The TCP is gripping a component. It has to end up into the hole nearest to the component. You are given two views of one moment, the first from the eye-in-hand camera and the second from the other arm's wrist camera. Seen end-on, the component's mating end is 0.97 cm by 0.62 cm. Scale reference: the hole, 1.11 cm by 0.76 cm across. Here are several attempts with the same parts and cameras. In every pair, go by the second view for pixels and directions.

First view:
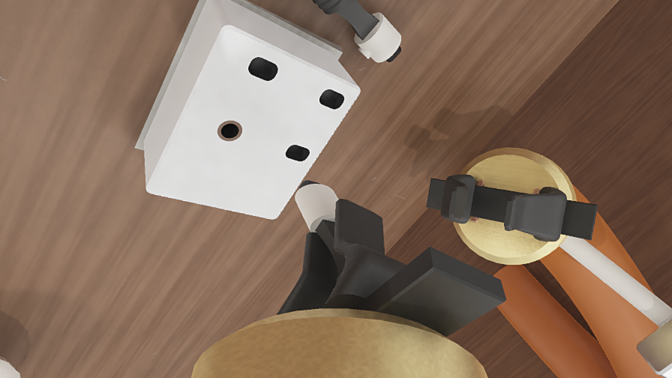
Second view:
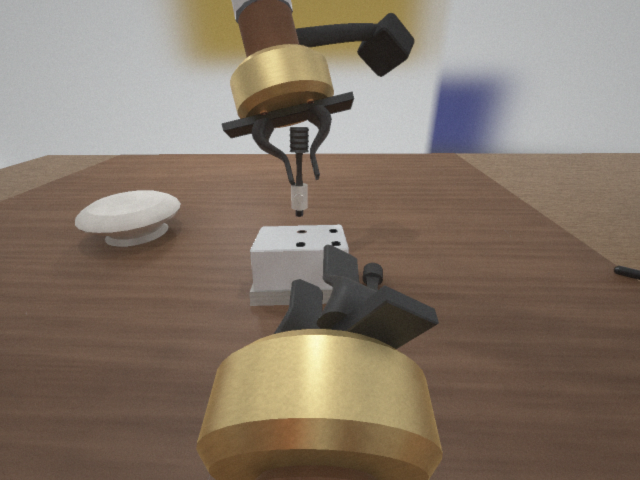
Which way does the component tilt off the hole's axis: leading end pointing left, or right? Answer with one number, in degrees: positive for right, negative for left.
-2
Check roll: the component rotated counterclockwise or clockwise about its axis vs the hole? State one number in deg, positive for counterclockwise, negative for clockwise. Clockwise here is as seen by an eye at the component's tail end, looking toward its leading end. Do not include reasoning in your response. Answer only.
0
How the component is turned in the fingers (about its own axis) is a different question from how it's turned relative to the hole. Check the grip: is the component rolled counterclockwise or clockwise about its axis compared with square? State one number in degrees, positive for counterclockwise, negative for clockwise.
-4
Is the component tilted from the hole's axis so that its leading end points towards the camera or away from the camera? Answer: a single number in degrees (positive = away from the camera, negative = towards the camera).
1
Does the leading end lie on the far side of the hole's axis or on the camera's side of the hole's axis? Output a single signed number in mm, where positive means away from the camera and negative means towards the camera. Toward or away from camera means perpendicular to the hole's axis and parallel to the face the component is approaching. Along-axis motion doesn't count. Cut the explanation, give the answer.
2
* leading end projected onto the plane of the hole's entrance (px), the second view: (300, 243)
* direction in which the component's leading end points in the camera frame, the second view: [-0.02, 0.93, 0.36]

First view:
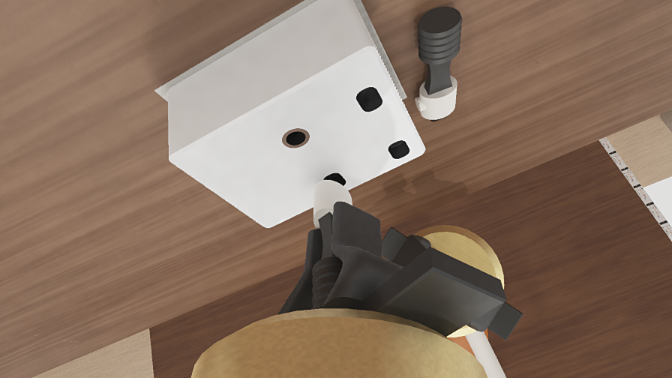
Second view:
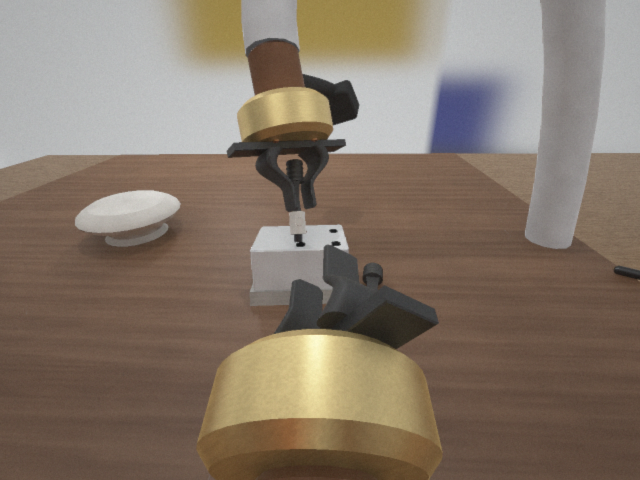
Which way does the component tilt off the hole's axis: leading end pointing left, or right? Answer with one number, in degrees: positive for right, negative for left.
0
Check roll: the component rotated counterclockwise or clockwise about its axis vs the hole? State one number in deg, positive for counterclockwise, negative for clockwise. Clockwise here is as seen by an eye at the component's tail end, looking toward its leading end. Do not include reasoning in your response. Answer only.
12
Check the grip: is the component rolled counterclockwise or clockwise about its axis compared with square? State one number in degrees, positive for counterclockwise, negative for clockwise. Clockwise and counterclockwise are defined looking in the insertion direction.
-18
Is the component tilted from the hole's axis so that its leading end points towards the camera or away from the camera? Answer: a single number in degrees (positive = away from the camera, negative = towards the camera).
-22
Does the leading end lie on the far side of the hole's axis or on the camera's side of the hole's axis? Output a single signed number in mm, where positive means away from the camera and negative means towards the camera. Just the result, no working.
0
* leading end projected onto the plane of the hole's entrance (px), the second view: (298, 244)
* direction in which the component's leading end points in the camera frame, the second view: [0.05, 1.00, -0.02]

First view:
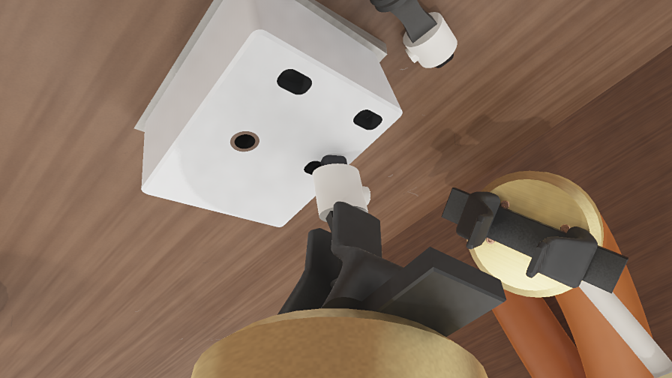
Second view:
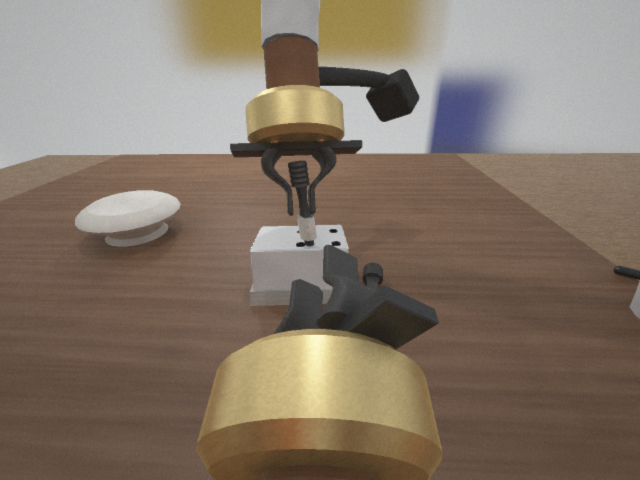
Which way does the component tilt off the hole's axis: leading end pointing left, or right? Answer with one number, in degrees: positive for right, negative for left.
6
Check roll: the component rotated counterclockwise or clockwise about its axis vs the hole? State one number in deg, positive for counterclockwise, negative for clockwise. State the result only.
23
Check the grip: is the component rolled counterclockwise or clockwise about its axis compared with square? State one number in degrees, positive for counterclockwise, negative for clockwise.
15
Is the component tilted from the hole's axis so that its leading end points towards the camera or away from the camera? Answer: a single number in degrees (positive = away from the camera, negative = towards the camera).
0
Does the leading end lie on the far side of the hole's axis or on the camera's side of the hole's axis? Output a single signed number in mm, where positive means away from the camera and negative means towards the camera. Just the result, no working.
-2
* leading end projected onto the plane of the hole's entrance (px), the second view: (309, 245)
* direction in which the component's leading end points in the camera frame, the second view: [0.13, 0.93, 0.35]
